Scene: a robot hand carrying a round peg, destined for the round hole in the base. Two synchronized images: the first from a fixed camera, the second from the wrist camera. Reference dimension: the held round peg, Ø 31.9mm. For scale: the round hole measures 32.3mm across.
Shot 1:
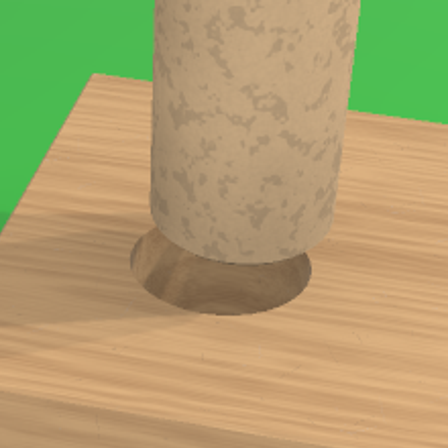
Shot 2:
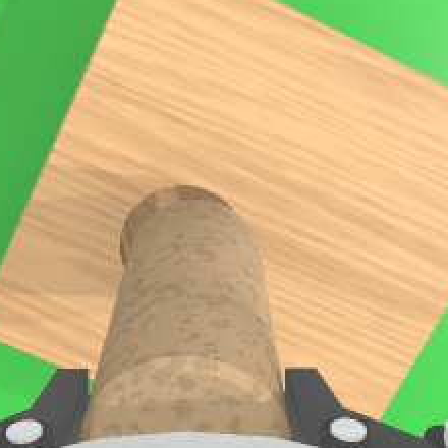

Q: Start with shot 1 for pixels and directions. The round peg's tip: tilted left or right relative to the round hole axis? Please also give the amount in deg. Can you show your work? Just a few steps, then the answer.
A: Tip at (241, 214)
30 mm back along its center line: (252, 59)
If it were straight, that would be at (254, 52)
The difference has a component of 1.5 px left
At about 6.25 px/mm, that's 1.5 / 6.25 = 0.2 mm
Its rear end leans asin(0.2 / 30) = 0° that way
Answer: 0 deg
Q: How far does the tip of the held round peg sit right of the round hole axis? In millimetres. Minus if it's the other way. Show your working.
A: Tip at (241, 214), round hole at (220, 263)
Gap along the axis ≈ 9.7 mm
Pushed straight in, it lands at (237, 261)
Its miss has a component of 16.8 px right
Scale that way ≈ 5.64 px/mm
Offset = 16.8 / 5.64 = 3.0 mm
Answer: 3.0
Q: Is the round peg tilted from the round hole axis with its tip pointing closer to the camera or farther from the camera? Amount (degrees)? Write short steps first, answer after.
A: If it were straight, the round peg would be seen about 59° from end-on
It's seen about 55° from end-on
Its rear end leans 59 - 55 = 4° closer to the camera, so its tip points farther from the camera
Answer: 4 deg farther
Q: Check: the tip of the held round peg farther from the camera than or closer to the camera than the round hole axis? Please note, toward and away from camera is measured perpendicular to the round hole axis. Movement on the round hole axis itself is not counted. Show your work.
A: Shot 1: tip at (241, 214), round hole at (220, 263)
Shot 2: tip at (195, 259), round hole at (182, 246)
Let g be the gap along the axis, d the offset away from shot 1's camera, and s the offset to the right in shot 1
s ≈ 3.0 mm
In shot 1 it looks 8.6 mm out along the axis: 0.84 g + 0.54 d = 8.6
In shot 2 it looks 3.0 mm out along the axis: 0.32 g - 0.91 d + 0.26 s = 3.0
Solving: g = 9.6 mm, d = 0.9 mm
Answer: Farther
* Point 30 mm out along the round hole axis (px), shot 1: (232, 108)
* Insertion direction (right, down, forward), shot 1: [-0.06, 0.75, 0.66]
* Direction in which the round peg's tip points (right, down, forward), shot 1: [-0.04, 0.70, 0.71]
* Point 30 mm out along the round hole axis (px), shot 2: (181, 290)
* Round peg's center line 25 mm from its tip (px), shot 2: (192, 307)
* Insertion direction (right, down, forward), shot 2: [-0.02, -0.25, 0.97]
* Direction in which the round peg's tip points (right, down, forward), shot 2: [0.01, -0.32, 0.95]
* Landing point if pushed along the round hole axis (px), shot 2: (194, 246)
